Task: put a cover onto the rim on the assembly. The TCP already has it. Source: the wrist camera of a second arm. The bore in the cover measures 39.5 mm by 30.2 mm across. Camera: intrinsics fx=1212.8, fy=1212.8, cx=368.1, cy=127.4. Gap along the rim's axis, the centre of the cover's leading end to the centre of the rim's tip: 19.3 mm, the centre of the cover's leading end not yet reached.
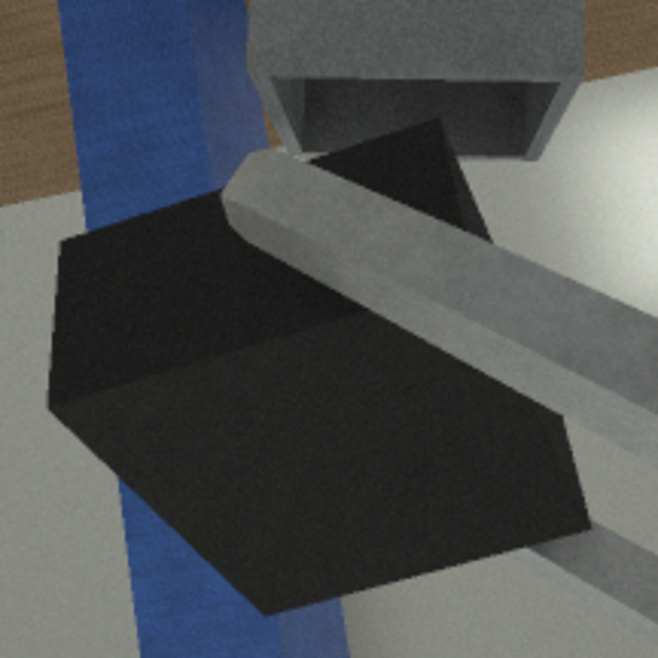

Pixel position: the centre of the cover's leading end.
[333, 317]
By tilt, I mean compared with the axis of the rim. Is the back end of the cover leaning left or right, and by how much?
Right, 8°
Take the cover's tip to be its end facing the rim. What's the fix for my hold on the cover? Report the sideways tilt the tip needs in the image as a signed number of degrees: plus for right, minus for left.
8°
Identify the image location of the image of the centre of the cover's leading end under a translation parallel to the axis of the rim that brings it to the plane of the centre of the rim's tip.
[339, 120]
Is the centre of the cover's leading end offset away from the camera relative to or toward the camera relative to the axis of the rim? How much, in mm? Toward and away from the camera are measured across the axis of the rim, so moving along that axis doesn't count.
Away, 0.3 mm
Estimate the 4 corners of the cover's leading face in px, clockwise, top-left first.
[60, 238], [438, 114], [553, 381], [255, 466]
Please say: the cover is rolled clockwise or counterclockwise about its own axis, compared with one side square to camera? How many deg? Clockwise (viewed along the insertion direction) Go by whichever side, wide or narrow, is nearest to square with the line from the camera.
Counterclockwise, 16°
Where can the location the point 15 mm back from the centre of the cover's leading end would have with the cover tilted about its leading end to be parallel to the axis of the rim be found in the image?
[328, 480]
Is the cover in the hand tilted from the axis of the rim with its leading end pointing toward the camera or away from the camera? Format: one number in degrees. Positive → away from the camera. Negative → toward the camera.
33
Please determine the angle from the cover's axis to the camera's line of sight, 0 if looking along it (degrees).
54°
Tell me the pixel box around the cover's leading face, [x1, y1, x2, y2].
[60, 114, 553, 466]
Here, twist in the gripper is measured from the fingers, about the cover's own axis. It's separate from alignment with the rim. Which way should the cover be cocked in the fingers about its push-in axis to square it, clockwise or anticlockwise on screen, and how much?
clockwise, 15°
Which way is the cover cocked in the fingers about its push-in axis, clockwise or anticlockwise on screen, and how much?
anticlockwise, 15°
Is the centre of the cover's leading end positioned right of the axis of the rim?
No
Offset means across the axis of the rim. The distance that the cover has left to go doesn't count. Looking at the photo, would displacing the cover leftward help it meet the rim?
No
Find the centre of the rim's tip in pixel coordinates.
[413, 122]
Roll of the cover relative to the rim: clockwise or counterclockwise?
Counterclockwise
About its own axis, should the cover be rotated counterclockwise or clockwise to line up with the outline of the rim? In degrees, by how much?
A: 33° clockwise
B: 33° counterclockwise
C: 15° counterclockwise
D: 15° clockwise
D
